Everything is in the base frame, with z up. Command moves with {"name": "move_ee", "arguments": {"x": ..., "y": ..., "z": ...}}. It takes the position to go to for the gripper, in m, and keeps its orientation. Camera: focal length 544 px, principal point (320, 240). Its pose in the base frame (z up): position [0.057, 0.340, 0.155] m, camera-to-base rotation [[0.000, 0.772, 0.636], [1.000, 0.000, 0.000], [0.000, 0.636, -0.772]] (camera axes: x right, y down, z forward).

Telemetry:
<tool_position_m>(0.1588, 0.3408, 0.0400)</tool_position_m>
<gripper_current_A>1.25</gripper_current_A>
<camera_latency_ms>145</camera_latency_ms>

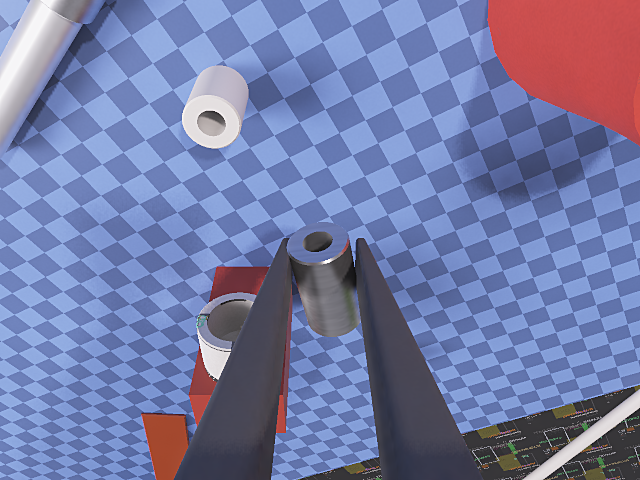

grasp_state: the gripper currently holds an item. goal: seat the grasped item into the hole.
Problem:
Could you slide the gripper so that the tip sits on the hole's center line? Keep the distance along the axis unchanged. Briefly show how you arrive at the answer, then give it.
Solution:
Now at (0.1588, 0.3408, 0.0400)
Move by (0.0000, -0.0299, -0.0028)
x: 0.1588 + 0.0000 = 0.1588
y: 0.3408 - 0.0299 = 0.3109
z: 0.0400 - 0.0028 = 0.0372
=> {"name": "move_ee", "arguments": {"x": 0.1588, "y": 0.3109, "z": 0.0372}}
